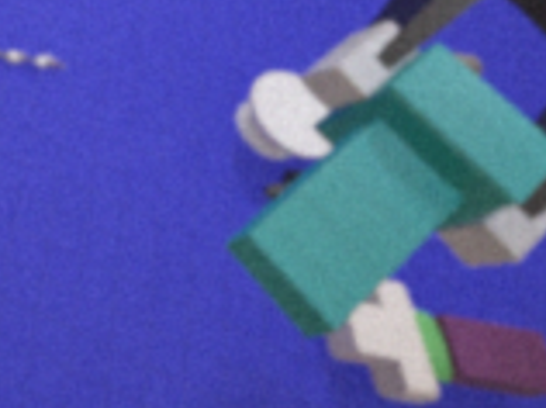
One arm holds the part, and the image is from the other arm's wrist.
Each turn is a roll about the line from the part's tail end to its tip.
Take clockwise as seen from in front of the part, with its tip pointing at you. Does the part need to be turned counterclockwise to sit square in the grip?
No
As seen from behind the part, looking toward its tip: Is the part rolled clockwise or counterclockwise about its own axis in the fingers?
Clockwise
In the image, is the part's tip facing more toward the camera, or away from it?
Toward
